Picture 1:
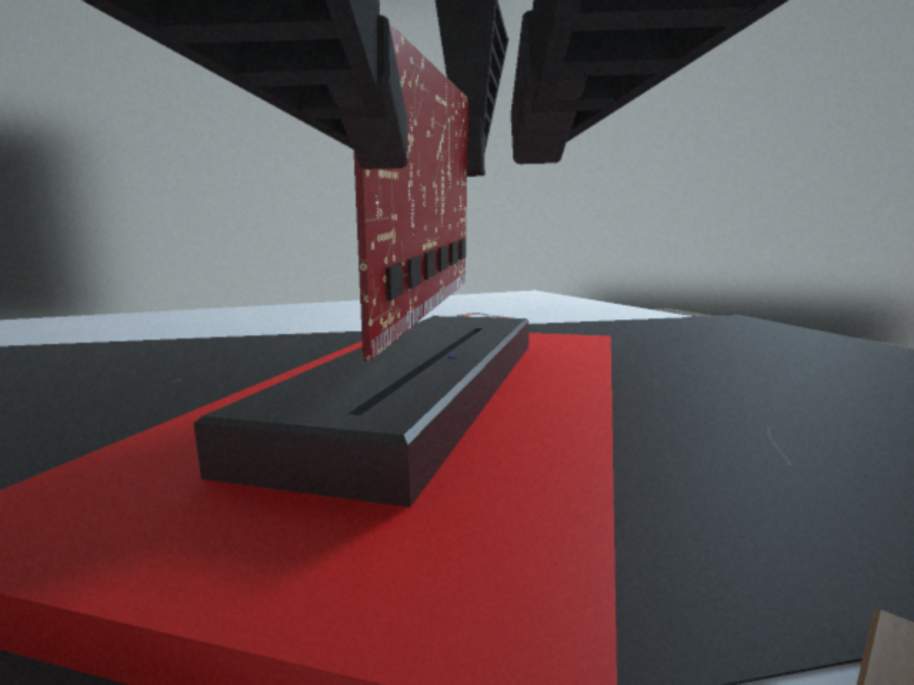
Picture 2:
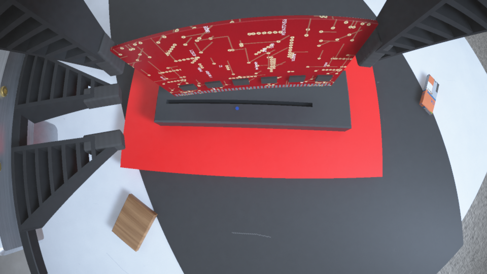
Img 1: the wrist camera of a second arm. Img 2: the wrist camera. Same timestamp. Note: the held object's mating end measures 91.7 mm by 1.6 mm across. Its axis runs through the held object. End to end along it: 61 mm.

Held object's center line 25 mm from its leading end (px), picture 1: (429, 217)
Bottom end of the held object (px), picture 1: (429, 310)
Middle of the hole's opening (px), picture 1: (437, 357)
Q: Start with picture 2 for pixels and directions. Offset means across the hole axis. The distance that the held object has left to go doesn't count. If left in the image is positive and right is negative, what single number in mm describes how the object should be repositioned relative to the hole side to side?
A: +9.0 mm
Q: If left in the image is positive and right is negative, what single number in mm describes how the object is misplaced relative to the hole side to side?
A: -9.0 mm
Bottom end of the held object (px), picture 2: (251, 87)
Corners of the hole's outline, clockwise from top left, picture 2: (168, 99), (310, 102), (310, 106), (167, 103)
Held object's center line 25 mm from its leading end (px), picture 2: (246, 69)
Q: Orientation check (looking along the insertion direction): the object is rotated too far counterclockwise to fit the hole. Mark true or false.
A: True
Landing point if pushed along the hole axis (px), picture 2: (251, 94)
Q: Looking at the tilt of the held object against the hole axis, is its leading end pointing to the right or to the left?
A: Right
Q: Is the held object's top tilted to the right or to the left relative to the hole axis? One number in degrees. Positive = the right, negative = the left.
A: -5
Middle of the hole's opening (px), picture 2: (237, 101)
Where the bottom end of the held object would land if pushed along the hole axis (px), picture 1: (430, 349)
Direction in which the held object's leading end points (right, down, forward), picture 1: [-0.02, 0.95, 0.30]
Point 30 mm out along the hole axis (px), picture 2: (233, 81)
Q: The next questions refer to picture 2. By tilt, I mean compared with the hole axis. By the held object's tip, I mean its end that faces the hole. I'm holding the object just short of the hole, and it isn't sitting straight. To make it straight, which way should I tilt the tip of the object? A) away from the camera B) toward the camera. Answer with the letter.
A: B
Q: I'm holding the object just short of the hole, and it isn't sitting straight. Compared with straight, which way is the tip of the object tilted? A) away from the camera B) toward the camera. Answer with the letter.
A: A
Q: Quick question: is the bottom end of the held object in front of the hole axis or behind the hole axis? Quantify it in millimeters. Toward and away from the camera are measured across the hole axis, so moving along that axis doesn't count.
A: 3.6 mm behind
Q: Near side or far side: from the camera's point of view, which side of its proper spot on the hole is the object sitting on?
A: Far side
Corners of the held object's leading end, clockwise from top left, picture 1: (367, 357), (459, 284), (463, 284), (375, 358)
